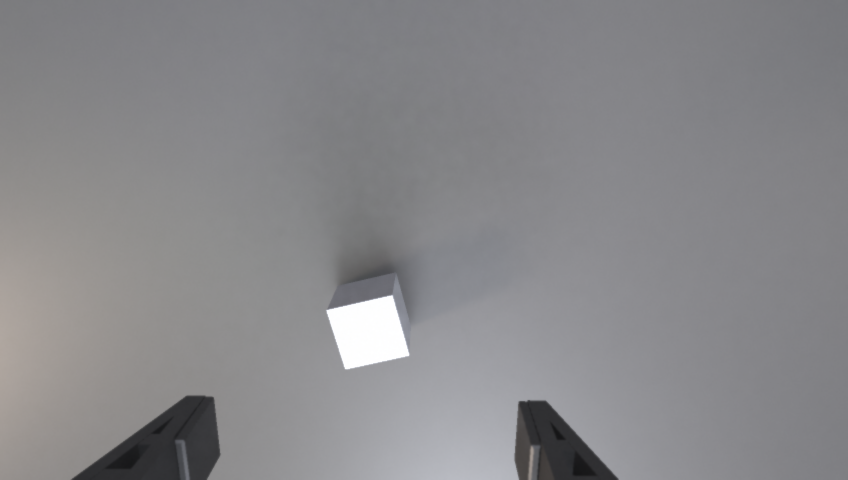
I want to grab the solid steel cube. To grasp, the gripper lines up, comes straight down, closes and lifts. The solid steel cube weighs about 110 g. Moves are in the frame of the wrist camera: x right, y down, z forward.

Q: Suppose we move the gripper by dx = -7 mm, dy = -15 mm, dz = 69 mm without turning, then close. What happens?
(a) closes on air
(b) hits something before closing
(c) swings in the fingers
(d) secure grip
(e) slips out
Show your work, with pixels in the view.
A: Open fingertips: [270, 321] and [465, 324]
Their height above the table: 19 mm
Way in: clear.
The fingers overlap it by 5 mm from their tips.
Width at the pads: 28 mm
Once gripped, the pads press on it head-on.
Weight: about 110 g
Center of mass: [371, 319], 2 mm horizontally from the middle of where it's gripped
The pads can hold that.
Answer: d
